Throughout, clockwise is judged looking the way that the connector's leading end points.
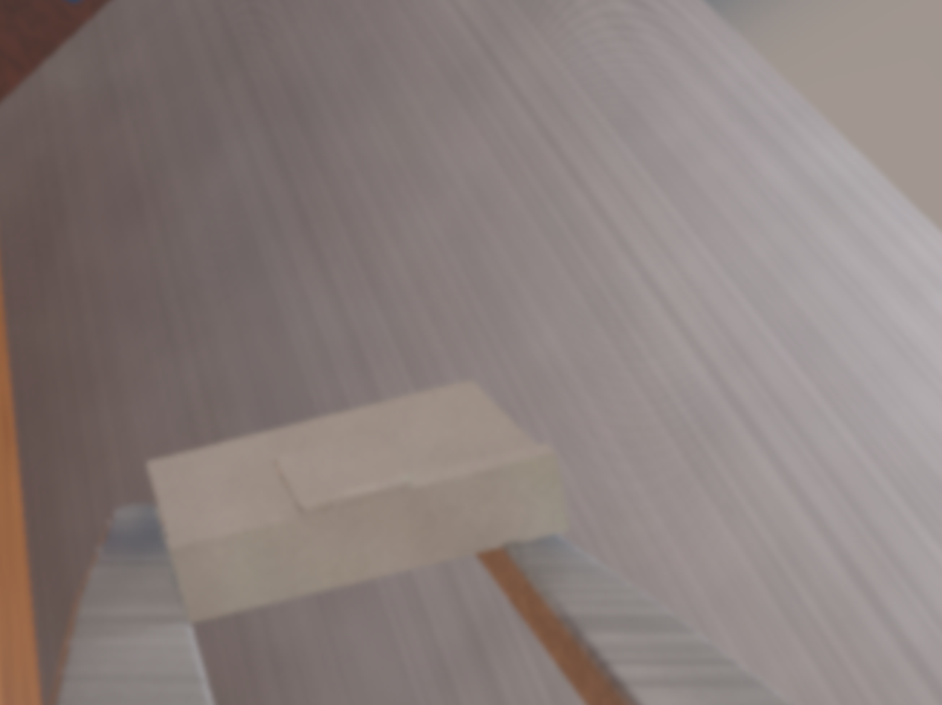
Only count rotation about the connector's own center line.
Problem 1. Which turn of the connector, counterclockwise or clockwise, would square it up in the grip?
Clockwise

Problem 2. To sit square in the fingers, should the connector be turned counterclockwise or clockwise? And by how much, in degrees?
Clockwise, 15.6°
